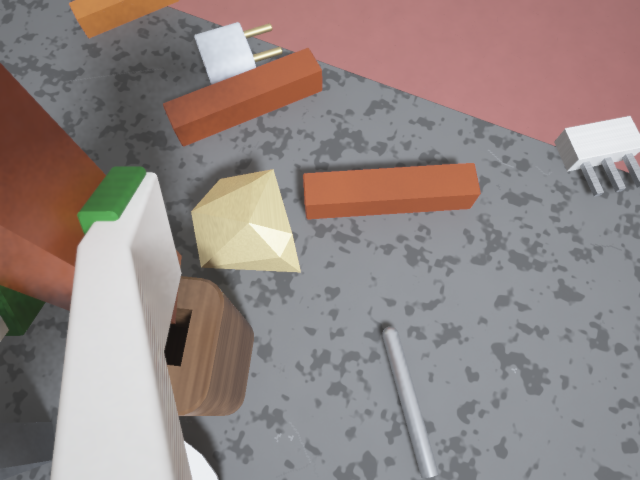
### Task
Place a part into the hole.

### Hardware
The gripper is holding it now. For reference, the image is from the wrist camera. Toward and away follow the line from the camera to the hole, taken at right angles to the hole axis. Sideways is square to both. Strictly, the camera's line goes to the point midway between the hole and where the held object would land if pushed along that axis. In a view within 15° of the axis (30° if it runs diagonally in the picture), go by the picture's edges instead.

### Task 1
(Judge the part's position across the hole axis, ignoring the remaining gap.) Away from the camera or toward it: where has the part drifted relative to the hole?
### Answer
Toward it

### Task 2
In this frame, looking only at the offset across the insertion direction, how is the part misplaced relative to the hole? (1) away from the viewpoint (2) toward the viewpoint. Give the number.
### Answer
2

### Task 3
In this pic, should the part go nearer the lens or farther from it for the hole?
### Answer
Farther

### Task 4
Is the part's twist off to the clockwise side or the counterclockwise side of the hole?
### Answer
counterclockwise

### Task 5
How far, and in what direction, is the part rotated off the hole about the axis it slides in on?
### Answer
7 degrees counterclockwise

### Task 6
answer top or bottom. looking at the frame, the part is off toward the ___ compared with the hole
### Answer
top
